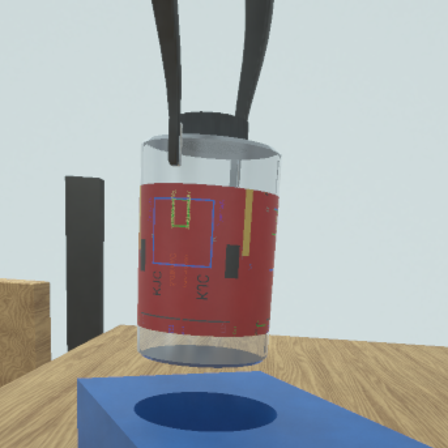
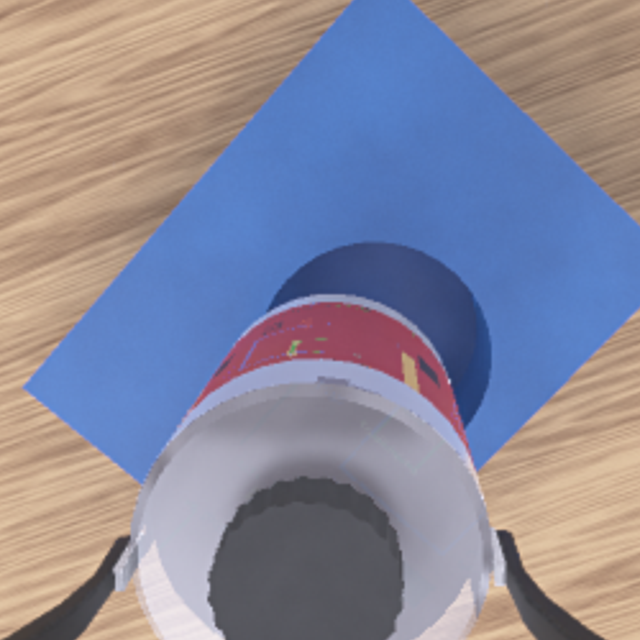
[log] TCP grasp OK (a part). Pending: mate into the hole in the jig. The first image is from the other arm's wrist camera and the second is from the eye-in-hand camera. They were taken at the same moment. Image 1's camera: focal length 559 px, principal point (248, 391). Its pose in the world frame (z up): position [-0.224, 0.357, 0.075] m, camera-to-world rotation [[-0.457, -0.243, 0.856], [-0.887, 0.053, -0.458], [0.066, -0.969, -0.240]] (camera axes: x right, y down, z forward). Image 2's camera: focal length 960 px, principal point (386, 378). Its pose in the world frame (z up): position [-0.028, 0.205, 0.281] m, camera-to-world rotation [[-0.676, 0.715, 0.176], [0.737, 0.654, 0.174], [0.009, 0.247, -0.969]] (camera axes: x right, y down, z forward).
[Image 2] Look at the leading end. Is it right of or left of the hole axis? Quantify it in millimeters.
11 mm left
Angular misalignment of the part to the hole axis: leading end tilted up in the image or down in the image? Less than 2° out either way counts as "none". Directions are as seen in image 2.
none
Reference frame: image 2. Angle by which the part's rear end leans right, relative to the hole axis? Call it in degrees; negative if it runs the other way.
0
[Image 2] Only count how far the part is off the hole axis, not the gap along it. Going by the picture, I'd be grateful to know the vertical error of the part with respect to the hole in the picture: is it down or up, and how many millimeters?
Down, 9 mm
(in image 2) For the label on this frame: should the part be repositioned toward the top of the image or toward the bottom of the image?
Top
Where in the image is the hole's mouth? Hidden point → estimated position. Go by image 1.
(206, 409)
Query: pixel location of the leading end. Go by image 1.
(202, 355)
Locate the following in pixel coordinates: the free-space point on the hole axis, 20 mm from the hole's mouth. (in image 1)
(208, 370)
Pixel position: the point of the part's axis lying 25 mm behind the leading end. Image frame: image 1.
(204, 306)
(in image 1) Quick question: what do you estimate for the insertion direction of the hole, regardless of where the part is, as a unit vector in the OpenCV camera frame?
[-0.07, 0.97, 0.24]
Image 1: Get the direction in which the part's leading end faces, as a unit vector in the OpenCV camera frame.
[-0.07, 0.97, 0.24]
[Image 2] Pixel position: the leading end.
(334, 409)
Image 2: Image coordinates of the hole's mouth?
(374, 359)
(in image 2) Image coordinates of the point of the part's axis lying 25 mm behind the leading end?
(330, 437)
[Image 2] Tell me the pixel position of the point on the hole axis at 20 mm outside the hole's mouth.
(374, 375)
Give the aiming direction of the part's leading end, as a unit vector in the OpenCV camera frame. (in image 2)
[-0.01, -0.25, 0.97]
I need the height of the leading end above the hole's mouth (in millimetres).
25
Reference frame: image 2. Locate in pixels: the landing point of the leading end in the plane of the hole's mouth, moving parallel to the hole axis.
(337, 387)
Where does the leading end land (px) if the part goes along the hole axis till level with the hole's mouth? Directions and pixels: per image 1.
(200, 401)
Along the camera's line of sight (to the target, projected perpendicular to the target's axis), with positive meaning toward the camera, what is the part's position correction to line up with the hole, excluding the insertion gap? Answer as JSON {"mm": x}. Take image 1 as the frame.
{"mm": 14}
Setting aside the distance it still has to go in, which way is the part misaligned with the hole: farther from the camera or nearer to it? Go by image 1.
Farther
